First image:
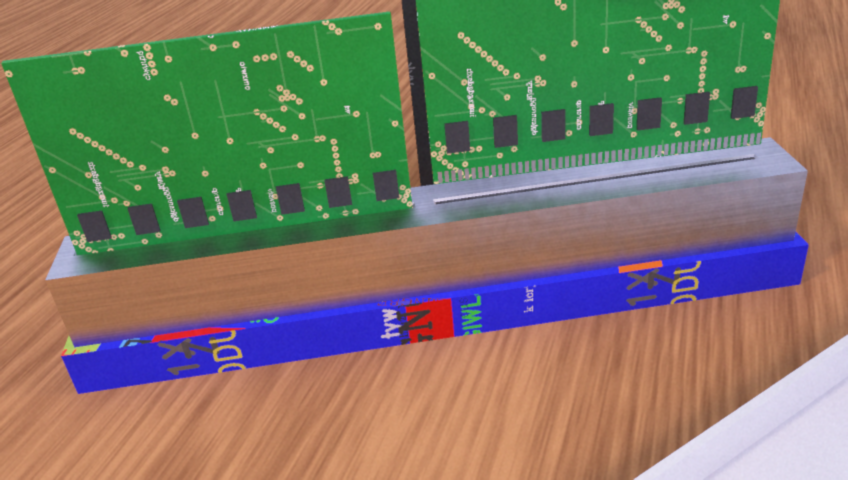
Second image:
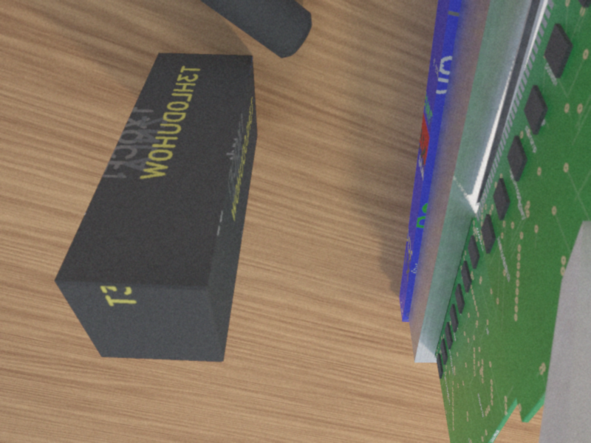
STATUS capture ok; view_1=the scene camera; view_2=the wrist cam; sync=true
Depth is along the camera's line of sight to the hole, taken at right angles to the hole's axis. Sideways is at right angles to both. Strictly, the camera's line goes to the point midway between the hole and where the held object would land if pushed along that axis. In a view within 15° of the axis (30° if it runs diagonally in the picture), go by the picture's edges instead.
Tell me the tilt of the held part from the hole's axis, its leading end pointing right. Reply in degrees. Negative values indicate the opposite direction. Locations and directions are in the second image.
2
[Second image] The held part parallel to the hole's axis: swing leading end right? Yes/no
No
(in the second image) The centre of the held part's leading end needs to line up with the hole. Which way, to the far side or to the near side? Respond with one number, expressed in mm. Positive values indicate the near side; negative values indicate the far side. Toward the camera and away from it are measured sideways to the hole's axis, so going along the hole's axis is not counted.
0.1
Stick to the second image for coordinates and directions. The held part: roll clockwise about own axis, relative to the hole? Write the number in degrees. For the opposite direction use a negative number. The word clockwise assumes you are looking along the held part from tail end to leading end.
2
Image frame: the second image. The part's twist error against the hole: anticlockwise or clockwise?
The twist error is clockwise.
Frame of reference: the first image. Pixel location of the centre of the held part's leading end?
x=597, y=163
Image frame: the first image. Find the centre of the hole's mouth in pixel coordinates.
x=597, y=178
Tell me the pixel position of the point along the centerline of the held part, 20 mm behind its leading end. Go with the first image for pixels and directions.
x=598, y=100
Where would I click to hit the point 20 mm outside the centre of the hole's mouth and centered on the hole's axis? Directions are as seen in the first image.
x=599, y=118
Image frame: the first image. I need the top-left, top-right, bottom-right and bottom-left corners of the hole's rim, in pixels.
x=442, y=199, x=746, y=156, x=749, y=158, x=443, y=202
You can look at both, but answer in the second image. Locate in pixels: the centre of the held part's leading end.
x=525, y=76
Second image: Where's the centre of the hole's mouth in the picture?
x=519, y=64
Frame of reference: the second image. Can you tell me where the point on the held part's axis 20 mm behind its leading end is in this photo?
x=547, y=126
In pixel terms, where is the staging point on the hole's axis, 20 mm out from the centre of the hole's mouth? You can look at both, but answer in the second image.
x=543, y=111
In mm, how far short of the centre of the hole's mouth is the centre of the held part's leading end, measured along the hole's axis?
5.3 mm
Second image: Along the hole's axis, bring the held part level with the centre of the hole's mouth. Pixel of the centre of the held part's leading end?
x=519, y=64
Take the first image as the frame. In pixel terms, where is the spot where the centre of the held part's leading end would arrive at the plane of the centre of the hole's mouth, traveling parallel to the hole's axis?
x=597, y=178
